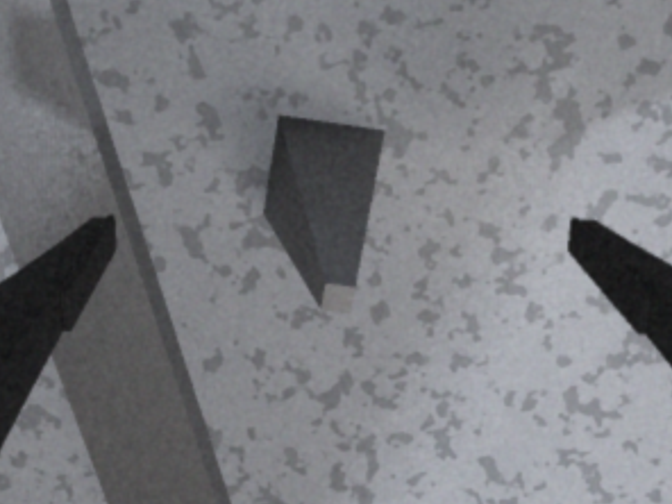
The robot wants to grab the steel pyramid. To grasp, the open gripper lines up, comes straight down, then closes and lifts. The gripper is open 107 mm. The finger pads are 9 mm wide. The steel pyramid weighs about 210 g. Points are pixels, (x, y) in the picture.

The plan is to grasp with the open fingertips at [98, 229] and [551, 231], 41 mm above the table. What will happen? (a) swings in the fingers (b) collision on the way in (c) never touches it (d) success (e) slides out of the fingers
d
